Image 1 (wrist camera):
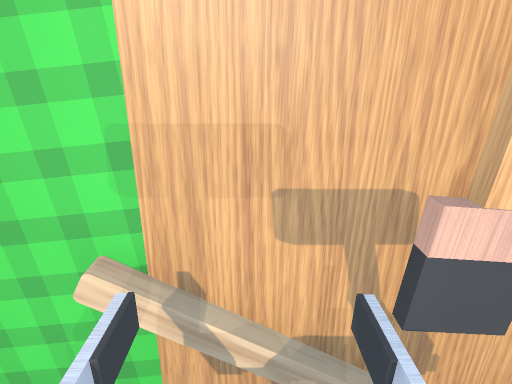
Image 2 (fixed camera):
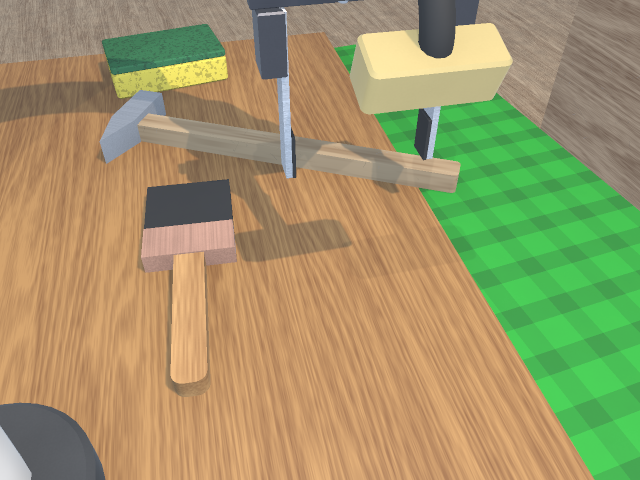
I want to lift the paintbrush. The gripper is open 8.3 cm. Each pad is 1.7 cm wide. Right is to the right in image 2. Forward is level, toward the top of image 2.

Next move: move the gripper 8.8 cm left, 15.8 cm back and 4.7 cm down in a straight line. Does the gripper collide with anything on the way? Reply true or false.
true
